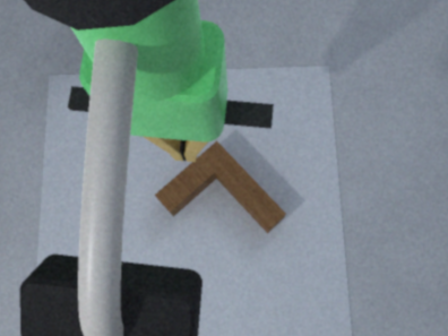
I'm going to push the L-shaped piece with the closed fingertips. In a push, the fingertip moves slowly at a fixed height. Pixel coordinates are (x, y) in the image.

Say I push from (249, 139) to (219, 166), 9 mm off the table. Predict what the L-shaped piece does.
It slides, and turns counterclockwise by about 20° (seen from above).
